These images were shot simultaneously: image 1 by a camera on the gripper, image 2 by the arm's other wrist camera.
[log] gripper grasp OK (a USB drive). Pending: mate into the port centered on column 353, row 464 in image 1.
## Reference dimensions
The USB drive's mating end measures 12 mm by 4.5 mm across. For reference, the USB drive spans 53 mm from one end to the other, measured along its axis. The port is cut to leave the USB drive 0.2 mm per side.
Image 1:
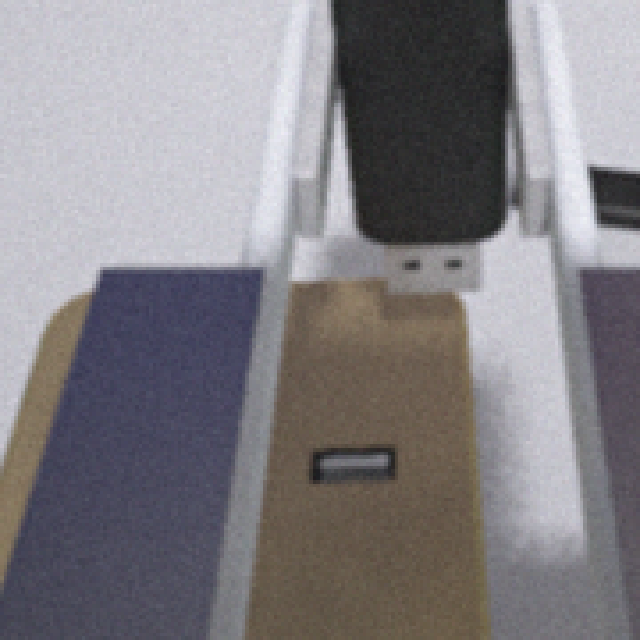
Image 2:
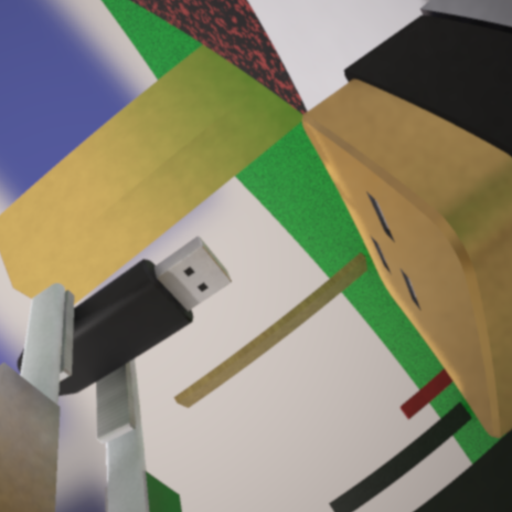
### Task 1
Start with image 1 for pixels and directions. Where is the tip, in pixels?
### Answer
(434, 278)

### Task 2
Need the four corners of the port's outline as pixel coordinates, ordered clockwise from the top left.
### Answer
(311, 449), (397, 445), (397, 480), (309, 484)

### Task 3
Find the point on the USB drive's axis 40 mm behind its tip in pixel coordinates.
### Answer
(421, 41)

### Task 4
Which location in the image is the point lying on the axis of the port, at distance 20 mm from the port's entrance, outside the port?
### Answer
(345, 382)

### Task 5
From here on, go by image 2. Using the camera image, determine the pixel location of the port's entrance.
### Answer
(381, 217)

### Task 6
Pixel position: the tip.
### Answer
(215, 258)

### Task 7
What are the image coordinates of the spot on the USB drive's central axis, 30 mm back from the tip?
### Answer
(107, 332)

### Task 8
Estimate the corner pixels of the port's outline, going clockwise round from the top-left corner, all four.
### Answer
(365, 190), (376, 200), (395, 243), (384, 232)

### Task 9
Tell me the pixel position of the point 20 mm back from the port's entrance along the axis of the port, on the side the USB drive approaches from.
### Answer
(306, 269)

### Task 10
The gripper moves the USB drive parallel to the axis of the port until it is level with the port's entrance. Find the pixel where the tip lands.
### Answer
(350, 165)

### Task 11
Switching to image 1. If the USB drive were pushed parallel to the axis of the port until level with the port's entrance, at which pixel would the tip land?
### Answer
(437, 431)

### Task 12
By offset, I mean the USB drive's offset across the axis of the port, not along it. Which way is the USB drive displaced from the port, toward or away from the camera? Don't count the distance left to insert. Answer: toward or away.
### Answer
away

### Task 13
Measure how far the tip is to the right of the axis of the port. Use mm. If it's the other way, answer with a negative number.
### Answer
12.5
